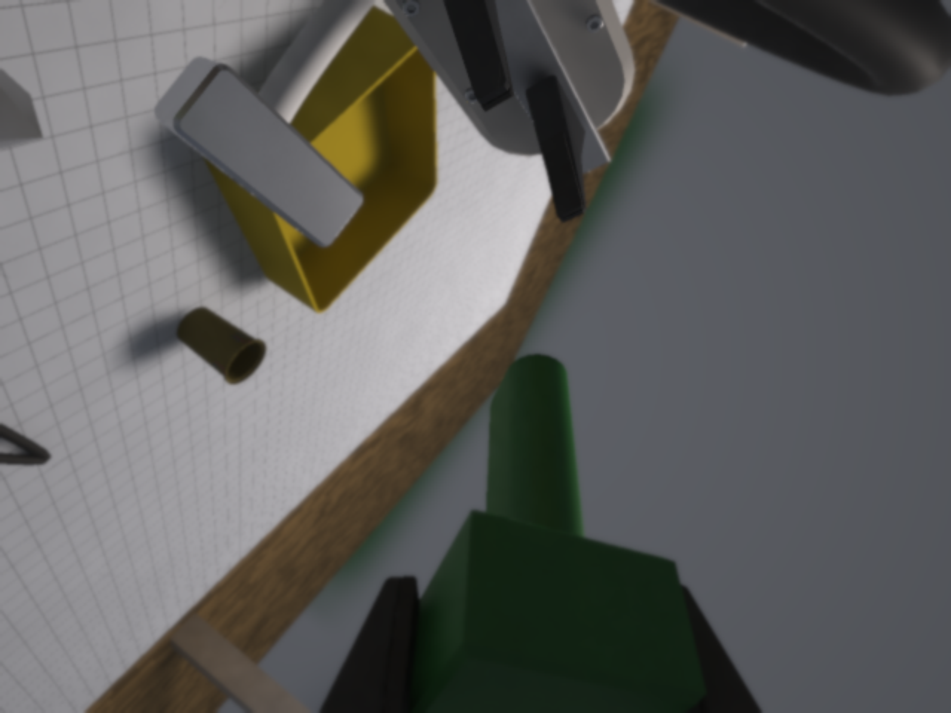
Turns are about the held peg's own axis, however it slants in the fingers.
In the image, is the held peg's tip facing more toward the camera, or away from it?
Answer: away

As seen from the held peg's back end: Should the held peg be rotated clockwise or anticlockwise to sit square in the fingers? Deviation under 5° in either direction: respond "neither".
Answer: anticlockwise

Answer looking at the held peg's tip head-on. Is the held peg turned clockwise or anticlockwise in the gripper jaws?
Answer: anticlockwise

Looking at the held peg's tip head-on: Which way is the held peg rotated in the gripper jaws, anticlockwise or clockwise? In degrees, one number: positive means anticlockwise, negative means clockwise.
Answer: 19
